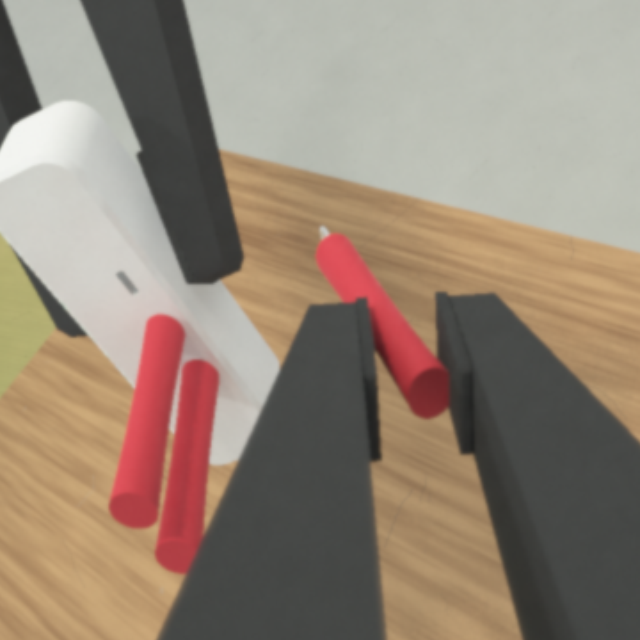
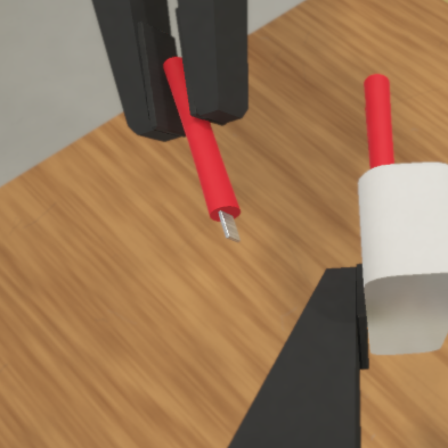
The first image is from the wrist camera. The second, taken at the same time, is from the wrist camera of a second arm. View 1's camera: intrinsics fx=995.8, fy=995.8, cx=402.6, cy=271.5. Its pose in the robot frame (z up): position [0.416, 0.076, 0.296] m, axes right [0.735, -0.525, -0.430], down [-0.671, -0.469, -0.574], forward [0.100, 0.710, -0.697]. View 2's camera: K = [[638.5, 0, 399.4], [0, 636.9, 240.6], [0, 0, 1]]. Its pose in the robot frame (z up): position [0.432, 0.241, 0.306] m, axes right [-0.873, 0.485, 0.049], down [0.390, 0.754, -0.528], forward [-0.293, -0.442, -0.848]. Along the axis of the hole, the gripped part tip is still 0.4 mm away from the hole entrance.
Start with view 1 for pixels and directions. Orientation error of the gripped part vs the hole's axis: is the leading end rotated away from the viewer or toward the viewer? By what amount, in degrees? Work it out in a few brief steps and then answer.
Leading end at (323,238)
30 mm back along its center line: (403,353)
If it were straight, that would be at (329,389)
The difference has a component of 34.7 px toward the viewer
At about 7.19 px/mm, that's 34.7 / 7.19 = 4.8 mm
Its back end leans asin(4.8 / 30) = 9° that way, so its leading end points away from the viewer
Final answer: away, 9°

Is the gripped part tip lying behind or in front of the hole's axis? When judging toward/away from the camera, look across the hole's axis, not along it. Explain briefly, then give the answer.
View 1: leading end at (323,238), hole at (127,283)
View 2: leading end at (233,239), hole at (387,220)
Let g be the gap along the axis, d the offset away from view 1's camera, and s the offset to the right in view 1
s ≈ 25.0 mm
In view 1 it looks -11.4 mm out along the axis: 0.6 g + 0.79 d - 0.12 s = -11.4
In view 2 it looks -1.5 mm out along the axis: 0.93 g - 0.31 d - 0.21 s = -1.5
Solving: g = 0.4 mm, d = -10.9 mm
Final answer: in front

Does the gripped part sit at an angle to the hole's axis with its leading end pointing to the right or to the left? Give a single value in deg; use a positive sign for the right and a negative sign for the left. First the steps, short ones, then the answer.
Leading end at (323,238)
30 mm back along its center line: (403,353)
If it were straight, that would be at (329,389)
The difference has a component of 67.7 px to the right
At about 9.15 px/mm, that's 67.7 / 9.15 = 7.4 mm
Its back end leans asin(7.4 / 30) = 14° that way, so its leading end points to the left
Final answer: -14

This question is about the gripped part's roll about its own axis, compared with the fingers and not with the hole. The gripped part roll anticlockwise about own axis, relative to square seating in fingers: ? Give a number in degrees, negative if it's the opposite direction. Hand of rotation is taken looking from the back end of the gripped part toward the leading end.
5

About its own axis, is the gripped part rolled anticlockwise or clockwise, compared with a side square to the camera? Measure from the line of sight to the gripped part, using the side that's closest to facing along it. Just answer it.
clockwise

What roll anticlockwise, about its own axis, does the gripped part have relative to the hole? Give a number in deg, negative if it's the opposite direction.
-20

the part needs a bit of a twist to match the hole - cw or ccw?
ccw
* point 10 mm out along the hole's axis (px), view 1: (116,329)
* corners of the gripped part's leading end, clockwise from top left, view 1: (319,226), (324,225), (328,250), (323,252)
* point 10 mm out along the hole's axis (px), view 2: (384,166)
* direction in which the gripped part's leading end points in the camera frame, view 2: [0.36, 0.87, -0.32]
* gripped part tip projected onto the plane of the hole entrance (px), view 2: (233,241)
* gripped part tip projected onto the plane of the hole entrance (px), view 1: (323,237)

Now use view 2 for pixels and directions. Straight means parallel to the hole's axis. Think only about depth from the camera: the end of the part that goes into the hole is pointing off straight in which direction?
Toward the camera

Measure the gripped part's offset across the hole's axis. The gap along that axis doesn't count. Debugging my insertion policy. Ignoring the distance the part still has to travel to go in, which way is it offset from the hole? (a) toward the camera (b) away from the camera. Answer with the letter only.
b

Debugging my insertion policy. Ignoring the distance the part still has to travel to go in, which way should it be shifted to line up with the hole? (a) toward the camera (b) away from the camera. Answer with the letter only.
a
